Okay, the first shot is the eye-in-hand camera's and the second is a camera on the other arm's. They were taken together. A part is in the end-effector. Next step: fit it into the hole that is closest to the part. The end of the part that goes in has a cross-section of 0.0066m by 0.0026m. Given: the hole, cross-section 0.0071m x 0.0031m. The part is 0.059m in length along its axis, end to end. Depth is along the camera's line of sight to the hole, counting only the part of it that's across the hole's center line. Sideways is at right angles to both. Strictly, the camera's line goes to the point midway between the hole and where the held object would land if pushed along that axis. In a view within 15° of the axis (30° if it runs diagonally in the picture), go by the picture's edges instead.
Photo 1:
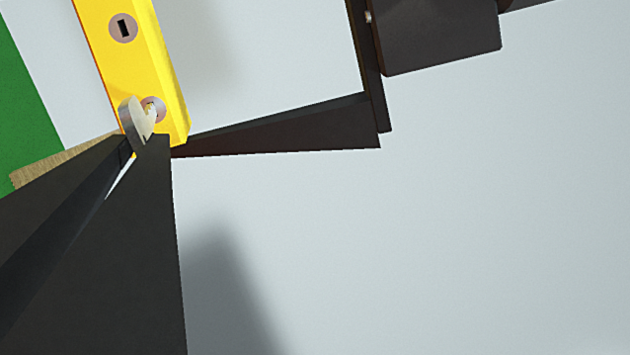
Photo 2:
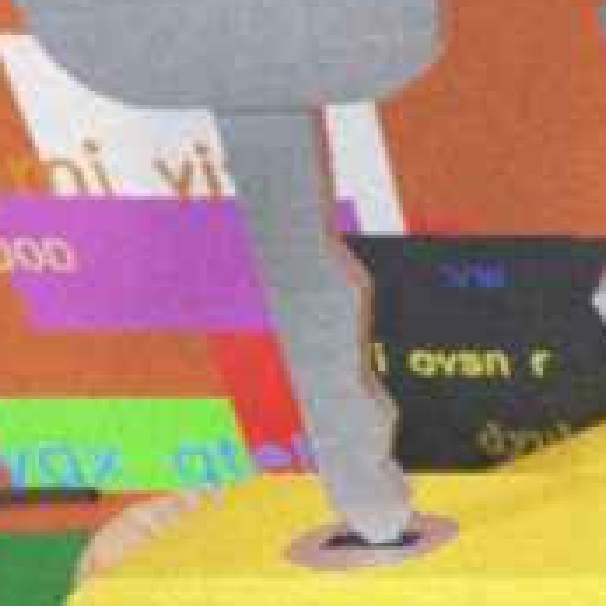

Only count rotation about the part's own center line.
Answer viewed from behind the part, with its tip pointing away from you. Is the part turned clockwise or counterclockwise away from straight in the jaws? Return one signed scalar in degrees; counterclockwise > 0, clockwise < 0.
21.0

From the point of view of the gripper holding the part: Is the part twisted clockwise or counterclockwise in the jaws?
counterclockwise
